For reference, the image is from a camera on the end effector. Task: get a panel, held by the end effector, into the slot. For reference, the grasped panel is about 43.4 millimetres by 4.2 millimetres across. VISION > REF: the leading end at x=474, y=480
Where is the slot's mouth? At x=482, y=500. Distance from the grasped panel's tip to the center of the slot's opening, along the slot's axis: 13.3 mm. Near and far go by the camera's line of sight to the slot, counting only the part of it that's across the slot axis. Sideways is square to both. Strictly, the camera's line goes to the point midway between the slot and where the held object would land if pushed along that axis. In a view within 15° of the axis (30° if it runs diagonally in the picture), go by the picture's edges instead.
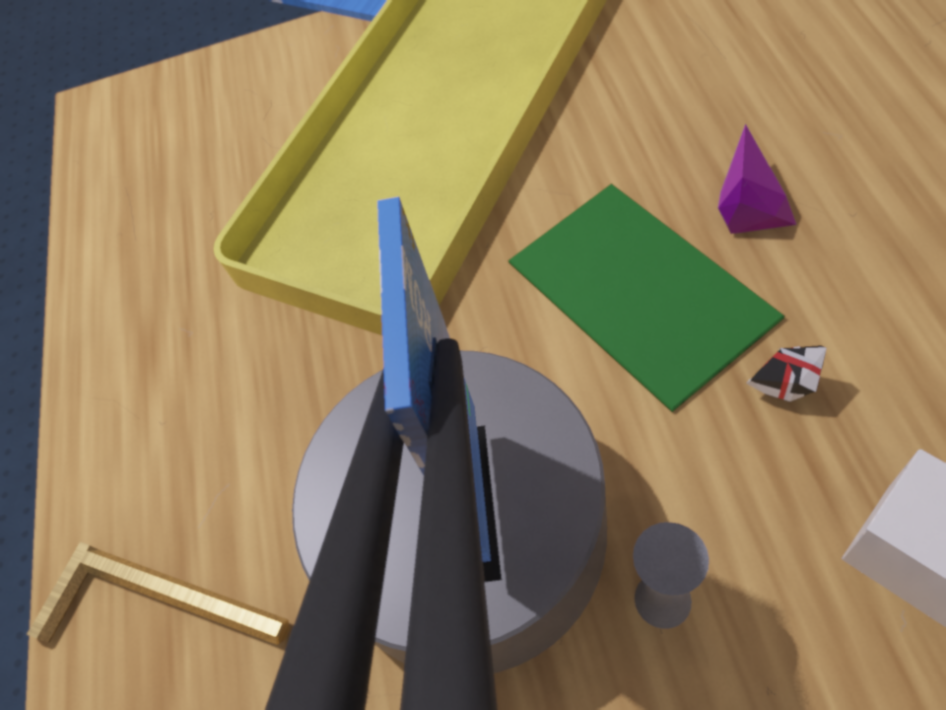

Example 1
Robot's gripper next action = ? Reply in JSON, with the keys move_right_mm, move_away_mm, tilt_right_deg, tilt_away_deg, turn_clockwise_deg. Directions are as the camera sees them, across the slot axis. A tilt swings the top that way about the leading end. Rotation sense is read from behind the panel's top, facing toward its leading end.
{"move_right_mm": -0.2, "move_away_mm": -0.5, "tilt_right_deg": 0, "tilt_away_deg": 0, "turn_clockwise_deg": 0}
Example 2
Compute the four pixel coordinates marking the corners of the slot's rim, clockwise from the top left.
x=464, y=428, x=485, y=425, x=502, y=580, x=478, y=583
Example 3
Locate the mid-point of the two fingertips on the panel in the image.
x=426, y=353
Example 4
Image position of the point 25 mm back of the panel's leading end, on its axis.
x=457, y=443
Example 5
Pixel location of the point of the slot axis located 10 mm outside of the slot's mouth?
x=476, y=487
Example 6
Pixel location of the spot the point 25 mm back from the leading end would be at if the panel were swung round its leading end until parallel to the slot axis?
x=457, y=442
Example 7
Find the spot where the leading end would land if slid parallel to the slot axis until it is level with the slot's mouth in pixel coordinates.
x=482, y=498
